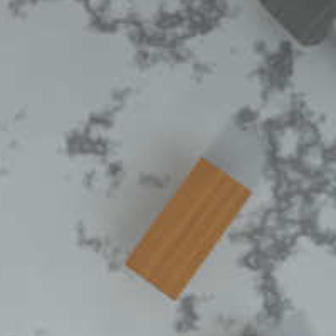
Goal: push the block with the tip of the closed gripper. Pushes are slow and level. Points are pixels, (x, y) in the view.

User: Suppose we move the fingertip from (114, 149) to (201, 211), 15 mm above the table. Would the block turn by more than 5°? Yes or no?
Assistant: Yes
